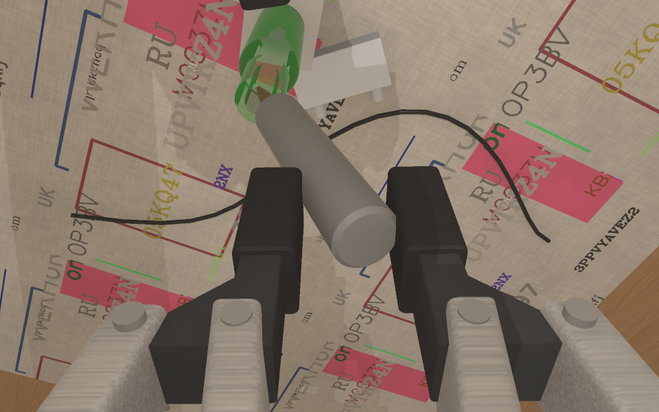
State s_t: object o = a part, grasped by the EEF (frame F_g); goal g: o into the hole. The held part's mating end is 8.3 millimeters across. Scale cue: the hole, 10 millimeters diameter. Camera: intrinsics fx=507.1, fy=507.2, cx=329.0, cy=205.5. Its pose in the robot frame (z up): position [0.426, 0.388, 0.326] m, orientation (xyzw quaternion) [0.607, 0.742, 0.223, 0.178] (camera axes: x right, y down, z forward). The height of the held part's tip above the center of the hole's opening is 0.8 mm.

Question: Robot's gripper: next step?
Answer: Swing the part's rear end 17.8 degrees to the left and 7.7 degrees further from the camera, pivoting on its tip. Shift the part 1.4 mm to the right and 4.7 mm further from the camera. Then slide it straight in.

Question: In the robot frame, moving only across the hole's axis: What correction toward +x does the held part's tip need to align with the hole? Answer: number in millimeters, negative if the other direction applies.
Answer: 4.8

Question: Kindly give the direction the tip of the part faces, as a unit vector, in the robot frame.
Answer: [0.08, -0.32, -0.94]

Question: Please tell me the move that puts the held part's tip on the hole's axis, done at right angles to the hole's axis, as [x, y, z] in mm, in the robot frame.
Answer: [4.8, 0.7, 0.0]
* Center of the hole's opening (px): [259, 101]
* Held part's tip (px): [258, 88]
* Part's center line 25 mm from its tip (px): [278, 115]
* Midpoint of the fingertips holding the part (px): [344, 197]
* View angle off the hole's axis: 22.6 degrees
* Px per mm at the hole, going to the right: 3.0
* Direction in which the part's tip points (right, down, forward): [-0.34, -0.50, 0.80]
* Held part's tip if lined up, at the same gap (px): [259, 102]
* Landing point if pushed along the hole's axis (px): [259, 87]
